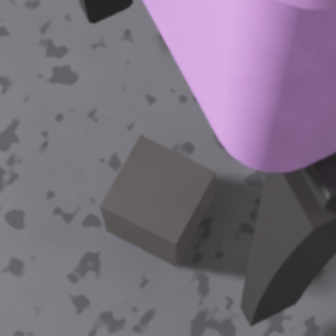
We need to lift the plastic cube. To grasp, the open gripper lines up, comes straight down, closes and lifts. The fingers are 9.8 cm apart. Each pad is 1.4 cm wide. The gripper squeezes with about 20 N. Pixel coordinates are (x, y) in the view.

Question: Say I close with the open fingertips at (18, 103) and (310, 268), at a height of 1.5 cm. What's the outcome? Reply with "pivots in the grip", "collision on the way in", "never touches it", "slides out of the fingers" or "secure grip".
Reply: secure grip
